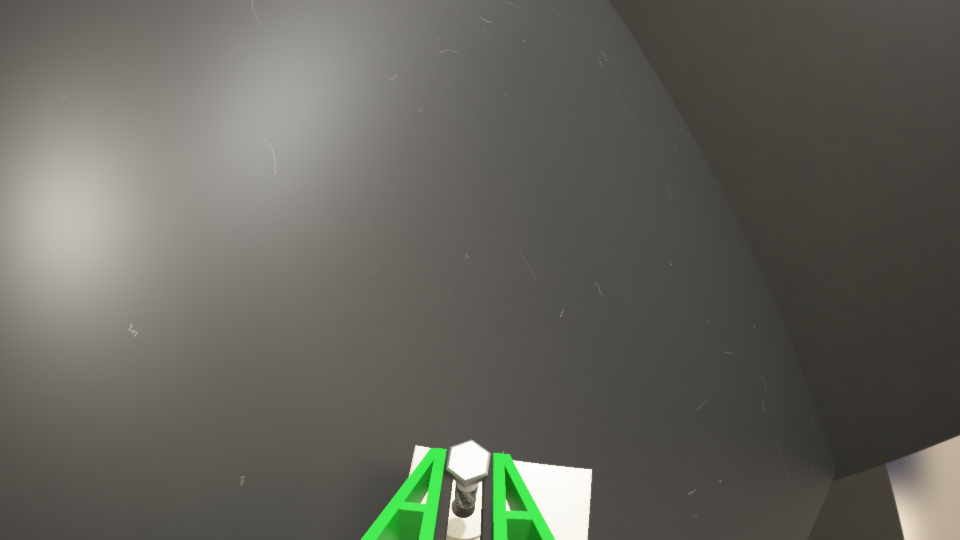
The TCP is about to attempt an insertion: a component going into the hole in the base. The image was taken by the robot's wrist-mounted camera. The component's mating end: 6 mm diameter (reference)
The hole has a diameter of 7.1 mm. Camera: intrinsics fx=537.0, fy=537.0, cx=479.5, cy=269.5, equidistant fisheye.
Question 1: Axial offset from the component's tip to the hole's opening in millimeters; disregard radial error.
Can't tell exactly when looking along the axis: about 0 to 15 mm. A look from the side would settle it.
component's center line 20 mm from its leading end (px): [467, 477]
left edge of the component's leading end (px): [455, 498]
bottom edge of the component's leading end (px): [465, 508]
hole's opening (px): [463, 506]
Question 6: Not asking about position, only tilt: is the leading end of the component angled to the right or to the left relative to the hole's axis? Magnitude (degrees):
0°
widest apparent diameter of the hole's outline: 24 px
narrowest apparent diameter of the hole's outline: 22 px
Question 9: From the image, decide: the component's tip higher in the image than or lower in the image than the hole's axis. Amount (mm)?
0.7 mm lower
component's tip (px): [465, 499]
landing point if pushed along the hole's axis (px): [464, 508]
